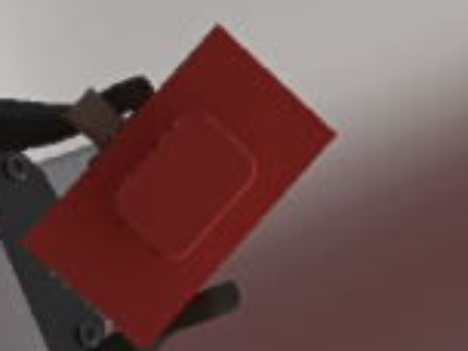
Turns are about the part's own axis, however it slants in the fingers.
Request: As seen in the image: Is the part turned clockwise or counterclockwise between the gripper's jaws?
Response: counterclockwise
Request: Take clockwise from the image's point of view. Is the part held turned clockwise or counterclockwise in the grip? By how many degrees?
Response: counterclockwise, 25°
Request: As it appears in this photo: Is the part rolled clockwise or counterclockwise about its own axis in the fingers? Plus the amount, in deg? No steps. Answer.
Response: counterclockwise, 25°
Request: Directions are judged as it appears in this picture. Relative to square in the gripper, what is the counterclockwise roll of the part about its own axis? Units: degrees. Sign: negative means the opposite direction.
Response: 25
